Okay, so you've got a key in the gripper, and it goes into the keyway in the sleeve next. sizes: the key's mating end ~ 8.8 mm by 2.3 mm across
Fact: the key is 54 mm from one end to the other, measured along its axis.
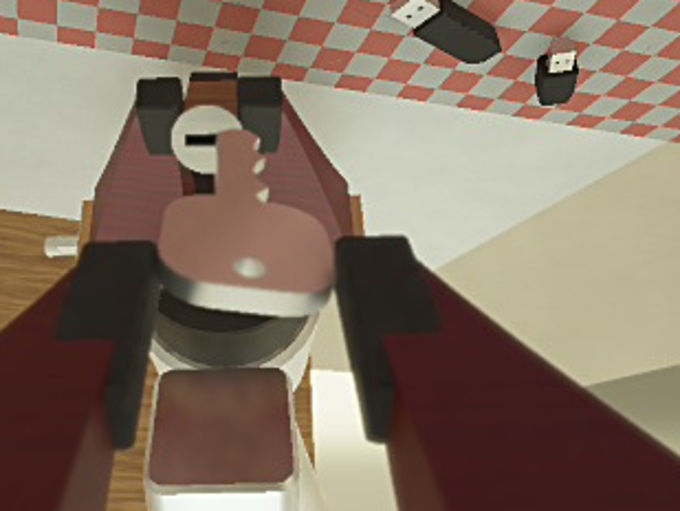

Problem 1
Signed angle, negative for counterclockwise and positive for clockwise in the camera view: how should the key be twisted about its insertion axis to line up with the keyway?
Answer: -10°

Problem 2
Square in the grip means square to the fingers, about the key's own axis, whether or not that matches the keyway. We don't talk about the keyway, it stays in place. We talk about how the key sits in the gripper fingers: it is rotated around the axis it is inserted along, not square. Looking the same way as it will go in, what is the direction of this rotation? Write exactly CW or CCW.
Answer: CW

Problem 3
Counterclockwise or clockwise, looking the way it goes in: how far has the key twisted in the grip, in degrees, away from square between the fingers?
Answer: clockwise, 10 degrees

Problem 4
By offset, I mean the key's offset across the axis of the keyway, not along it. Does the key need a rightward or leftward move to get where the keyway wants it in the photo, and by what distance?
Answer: Leftward, 6.2 mm

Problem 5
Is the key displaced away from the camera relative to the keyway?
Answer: No

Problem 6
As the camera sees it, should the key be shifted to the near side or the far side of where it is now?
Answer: the far side
